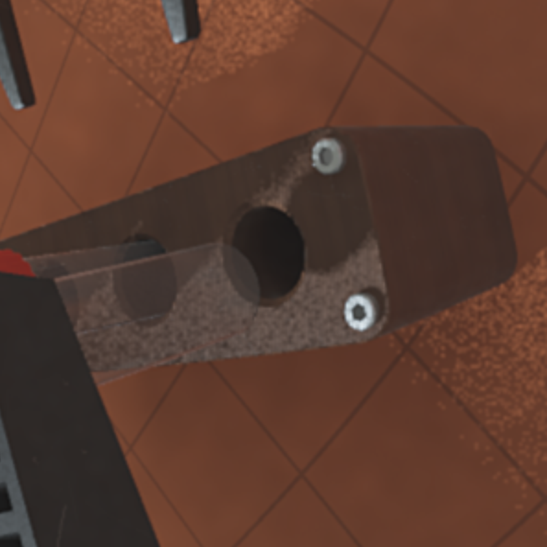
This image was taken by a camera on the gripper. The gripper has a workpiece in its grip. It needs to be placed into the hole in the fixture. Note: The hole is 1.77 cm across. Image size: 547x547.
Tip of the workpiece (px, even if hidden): (224, 288)
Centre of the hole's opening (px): (262, 253)
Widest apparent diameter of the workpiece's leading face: 85 px
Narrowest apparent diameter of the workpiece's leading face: 66 px
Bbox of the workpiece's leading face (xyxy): [191, 246, 258, 330]
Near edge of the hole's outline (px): (299, 244)
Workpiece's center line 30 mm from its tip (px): (103, 325)
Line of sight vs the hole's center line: 39°
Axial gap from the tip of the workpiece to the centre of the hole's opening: 12.0 mm
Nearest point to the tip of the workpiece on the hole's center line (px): (220, 261)
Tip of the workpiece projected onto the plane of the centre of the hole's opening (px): (265, 279)
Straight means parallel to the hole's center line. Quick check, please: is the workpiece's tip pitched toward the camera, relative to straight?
No
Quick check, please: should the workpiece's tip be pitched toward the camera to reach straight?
Yes
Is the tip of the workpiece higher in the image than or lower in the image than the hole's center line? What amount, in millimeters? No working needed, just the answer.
Lower, 4.9 mm
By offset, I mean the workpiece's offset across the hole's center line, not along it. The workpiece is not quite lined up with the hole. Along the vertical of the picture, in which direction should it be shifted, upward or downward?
Upward
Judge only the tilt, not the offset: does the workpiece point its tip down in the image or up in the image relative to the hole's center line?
Up
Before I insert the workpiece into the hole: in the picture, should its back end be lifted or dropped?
Lifted
